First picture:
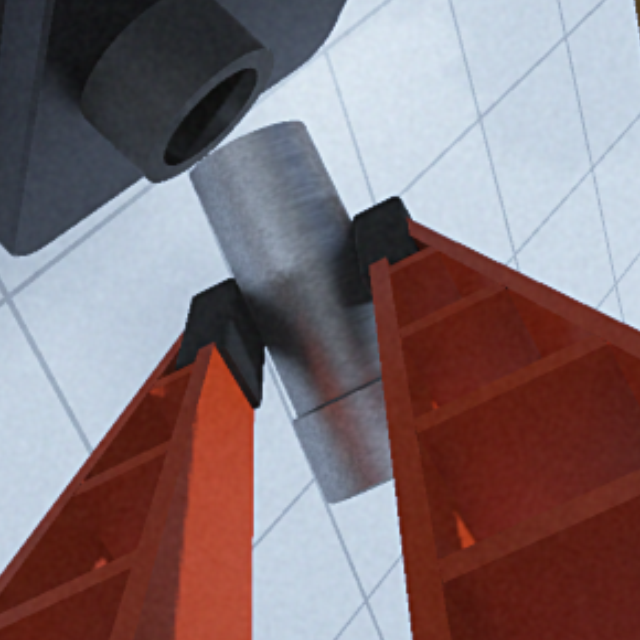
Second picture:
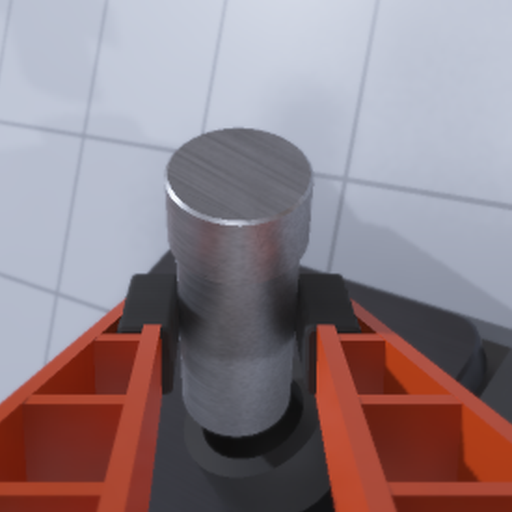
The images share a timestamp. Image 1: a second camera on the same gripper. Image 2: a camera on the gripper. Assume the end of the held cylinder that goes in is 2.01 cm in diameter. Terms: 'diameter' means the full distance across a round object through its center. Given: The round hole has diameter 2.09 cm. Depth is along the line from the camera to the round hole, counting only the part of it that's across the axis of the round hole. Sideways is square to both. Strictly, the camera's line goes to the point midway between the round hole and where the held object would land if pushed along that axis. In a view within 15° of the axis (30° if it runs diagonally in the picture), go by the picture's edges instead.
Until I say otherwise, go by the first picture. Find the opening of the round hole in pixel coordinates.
(211, 117)
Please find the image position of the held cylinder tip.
(247, 151)
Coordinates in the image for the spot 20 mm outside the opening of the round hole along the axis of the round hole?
(300, 201)
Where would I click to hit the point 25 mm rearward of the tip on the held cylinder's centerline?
(314, 295)
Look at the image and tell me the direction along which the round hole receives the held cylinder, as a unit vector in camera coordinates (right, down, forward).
[-0.71, -0.67, 0.21]
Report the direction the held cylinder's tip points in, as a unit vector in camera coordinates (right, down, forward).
[-0.42, -0.88, 0.21]
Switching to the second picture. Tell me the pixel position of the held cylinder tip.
(236, 391)
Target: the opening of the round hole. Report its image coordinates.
(252, 412)
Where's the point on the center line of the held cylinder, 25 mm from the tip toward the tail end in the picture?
(237, 301)
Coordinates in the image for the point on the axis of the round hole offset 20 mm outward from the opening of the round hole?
(215, 347)
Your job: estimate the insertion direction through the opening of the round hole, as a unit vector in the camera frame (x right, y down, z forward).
[0.35, 0.71, 0.60]
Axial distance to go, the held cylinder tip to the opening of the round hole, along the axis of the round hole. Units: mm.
8.6 mm
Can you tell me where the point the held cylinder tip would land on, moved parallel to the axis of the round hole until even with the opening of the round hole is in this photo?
(251, 418)
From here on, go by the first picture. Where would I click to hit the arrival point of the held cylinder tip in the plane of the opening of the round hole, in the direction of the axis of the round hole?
(209, 115)
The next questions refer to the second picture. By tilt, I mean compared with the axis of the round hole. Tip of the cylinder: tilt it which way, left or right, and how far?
18° to the right
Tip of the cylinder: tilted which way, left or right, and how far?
18° to the left
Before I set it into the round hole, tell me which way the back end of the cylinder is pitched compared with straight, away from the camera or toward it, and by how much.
Toward the camera by 11°
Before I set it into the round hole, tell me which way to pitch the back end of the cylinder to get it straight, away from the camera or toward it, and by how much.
Away from the camera by 11°
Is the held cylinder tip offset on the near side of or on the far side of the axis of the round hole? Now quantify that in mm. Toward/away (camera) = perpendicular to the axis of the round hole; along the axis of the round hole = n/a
1.1 mm to the near side
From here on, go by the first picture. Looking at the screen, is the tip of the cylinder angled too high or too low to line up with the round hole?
Too high
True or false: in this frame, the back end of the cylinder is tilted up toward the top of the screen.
False
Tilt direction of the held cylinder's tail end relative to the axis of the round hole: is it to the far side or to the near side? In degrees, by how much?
1° to the near side
